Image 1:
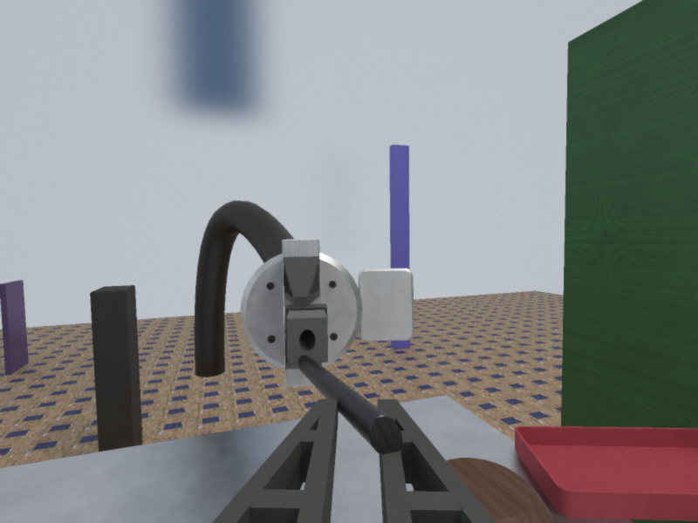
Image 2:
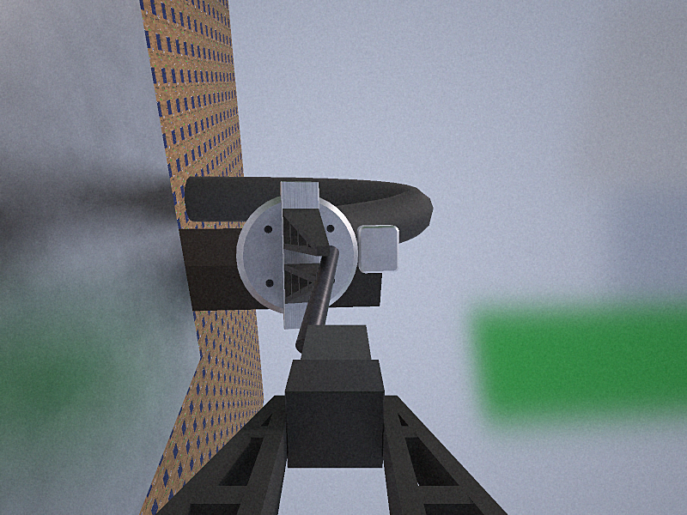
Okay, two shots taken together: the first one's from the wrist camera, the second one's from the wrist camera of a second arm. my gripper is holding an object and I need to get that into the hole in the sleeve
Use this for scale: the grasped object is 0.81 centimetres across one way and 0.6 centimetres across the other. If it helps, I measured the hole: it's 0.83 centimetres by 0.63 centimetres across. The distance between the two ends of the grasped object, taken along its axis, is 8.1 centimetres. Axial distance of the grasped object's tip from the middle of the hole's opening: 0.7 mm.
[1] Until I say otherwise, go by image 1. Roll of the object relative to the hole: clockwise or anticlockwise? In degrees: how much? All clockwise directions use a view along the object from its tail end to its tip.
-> 26° anticlockwise
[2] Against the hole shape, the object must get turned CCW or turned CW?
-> CW
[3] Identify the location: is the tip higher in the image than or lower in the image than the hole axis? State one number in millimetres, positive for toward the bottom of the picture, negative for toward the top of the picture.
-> +9.3
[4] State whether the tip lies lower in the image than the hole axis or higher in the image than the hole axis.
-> Lower
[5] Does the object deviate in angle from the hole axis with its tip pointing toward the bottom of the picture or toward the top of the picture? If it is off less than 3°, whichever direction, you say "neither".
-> Down
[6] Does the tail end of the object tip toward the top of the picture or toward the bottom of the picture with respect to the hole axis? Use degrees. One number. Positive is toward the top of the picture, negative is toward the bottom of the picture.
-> +4
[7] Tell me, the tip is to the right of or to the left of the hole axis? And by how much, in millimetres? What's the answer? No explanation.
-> 0.4 mm left
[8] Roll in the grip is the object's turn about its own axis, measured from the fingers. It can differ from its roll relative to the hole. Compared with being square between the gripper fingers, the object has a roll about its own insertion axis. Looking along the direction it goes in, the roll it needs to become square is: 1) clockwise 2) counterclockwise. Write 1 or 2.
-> 1
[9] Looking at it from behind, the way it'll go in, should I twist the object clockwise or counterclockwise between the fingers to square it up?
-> clockwise
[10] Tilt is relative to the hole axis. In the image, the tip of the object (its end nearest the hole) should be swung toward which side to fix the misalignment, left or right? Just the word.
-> right
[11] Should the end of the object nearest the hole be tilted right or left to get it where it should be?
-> right
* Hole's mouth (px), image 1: (307, 340)
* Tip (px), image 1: (306, 365)
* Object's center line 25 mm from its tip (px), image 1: (320, 377)
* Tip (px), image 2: (307, 348)
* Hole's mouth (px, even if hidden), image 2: (337, 347)
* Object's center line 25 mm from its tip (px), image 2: (317, 307)
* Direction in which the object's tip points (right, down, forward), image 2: [-0.07, 0.39, -0.92]
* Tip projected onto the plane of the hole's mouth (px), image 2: (307, 349)
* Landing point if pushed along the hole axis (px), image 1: (306, 364)
